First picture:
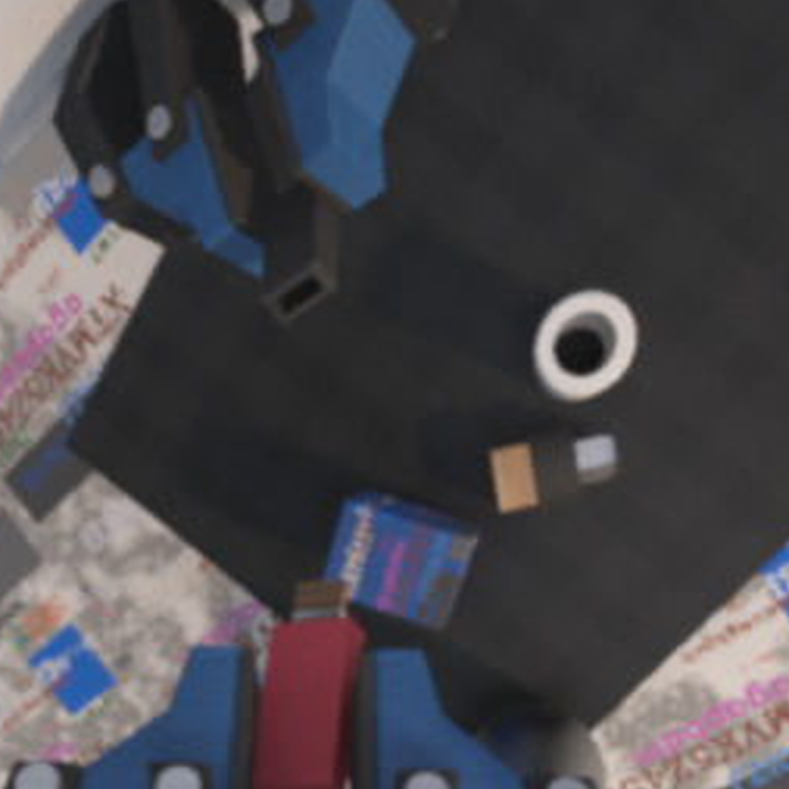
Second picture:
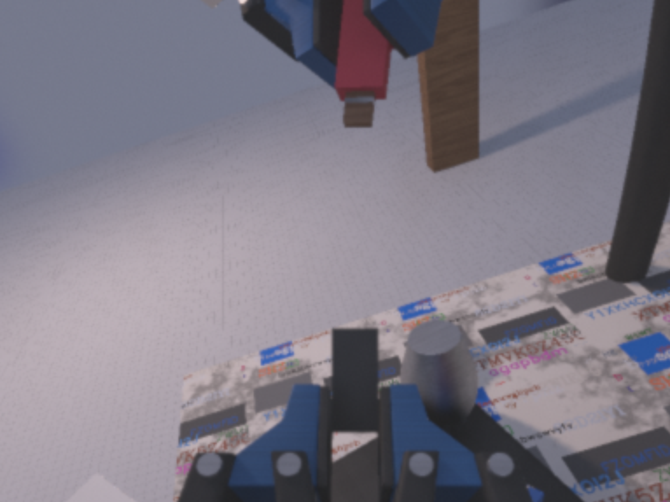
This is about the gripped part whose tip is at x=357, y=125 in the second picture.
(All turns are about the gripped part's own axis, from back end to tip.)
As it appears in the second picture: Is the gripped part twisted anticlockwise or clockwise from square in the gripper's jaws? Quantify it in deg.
Clockwise, 24.7°

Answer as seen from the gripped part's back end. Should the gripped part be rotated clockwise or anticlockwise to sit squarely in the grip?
Clockwise

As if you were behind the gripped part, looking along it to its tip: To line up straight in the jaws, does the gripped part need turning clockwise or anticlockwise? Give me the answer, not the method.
Clockwise
